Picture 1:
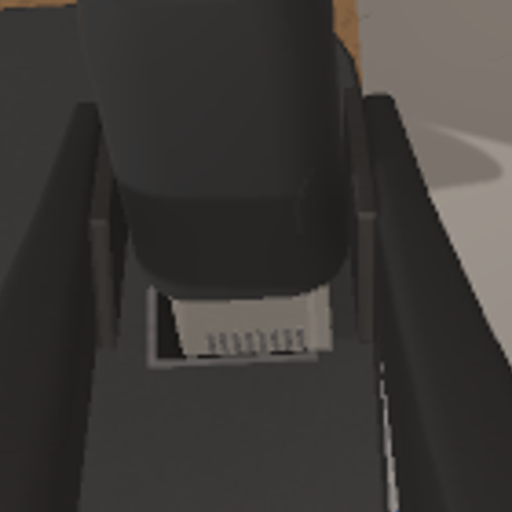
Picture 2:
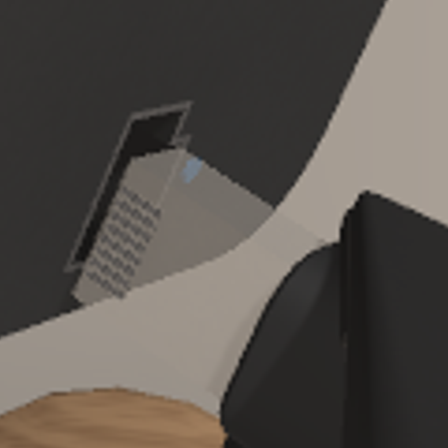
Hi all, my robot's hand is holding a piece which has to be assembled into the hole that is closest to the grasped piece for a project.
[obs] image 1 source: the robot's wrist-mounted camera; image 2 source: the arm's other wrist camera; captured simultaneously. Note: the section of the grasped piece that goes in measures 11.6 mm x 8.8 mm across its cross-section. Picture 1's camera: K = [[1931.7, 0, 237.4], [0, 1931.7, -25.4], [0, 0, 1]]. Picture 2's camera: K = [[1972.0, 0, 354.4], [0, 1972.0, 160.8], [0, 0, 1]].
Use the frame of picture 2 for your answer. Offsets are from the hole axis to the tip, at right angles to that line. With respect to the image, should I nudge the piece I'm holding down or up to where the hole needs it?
up
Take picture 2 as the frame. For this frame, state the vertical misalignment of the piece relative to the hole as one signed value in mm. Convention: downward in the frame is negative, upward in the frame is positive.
-2 mm
